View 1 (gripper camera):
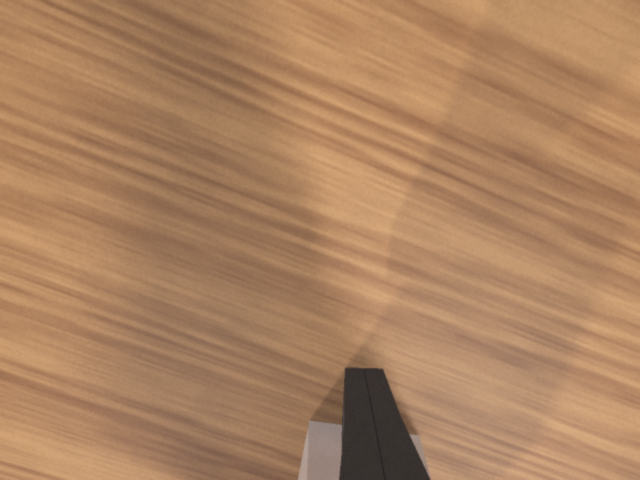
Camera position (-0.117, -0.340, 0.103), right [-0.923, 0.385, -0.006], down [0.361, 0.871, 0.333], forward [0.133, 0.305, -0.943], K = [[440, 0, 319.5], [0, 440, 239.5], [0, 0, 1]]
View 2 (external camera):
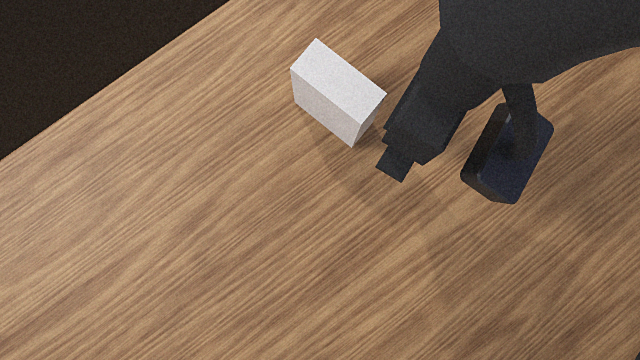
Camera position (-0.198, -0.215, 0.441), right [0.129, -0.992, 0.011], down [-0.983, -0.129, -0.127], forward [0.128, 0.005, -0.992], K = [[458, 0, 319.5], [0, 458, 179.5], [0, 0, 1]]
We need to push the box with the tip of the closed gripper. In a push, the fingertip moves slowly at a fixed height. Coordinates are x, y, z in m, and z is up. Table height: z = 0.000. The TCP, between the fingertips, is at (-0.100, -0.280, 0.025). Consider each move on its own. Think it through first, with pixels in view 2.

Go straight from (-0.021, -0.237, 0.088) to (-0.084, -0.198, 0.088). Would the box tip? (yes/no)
Center of mass: (335, 98)
Path: (370, 25) to (312, 93)
The push is 0.088 m up, and the edge of the base is 0.018 m past the center of mass.
Tipping takes table friction over about 0.2, and most tables have more.
Answer: yes

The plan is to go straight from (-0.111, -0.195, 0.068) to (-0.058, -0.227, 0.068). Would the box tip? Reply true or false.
Center of mass: (335, 98)
Path: (304, 131) to (350, 76)
The push is 0.068 m up, and the edge of the base is 0.016 m past the center of mass.
Tipping takes table friction over about 0.2, and most tables have more.
Answer: true
